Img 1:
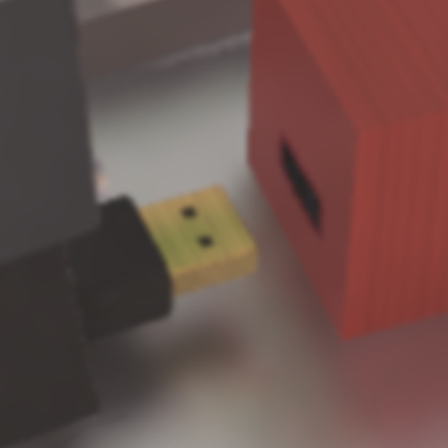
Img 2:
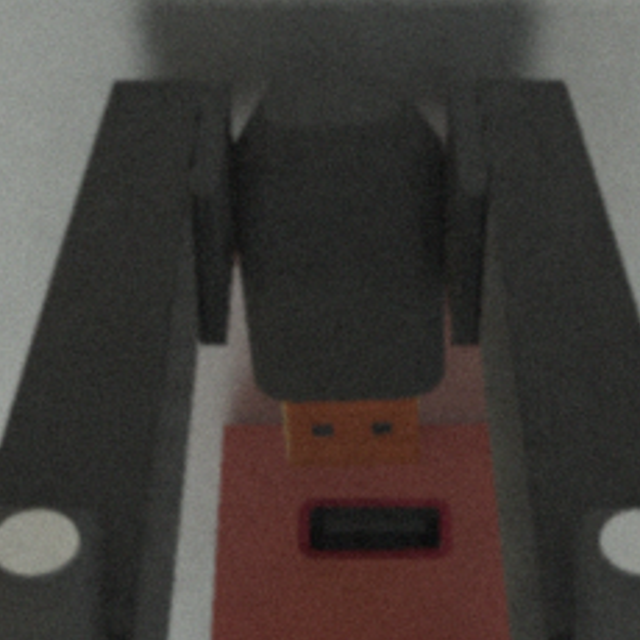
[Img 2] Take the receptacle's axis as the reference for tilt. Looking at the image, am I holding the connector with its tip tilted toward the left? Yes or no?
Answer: No
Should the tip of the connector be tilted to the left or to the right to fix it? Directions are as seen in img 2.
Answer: The tip should be tilted to the left.
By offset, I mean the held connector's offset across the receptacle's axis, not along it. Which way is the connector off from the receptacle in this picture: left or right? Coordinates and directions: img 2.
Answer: left
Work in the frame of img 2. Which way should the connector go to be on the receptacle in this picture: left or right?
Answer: right
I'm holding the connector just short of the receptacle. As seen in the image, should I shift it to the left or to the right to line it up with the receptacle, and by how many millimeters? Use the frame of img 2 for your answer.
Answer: To the right, 2.1 mm
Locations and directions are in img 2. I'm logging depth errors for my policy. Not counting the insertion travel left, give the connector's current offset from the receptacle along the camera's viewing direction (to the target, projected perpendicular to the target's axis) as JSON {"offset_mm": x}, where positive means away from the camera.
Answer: {"offset_mm": 2.7}
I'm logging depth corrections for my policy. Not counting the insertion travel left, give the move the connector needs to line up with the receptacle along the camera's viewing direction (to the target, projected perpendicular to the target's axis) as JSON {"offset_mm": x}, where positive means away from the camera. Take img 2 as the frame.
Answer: {"offset_mm": -2.7}
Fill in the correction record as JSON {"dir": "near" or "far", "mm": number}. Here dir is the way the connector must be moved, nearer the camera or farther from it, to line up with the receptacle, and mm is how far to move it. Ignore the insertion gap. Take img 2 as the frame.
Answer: {"dir": "near", "mm": 2.7}
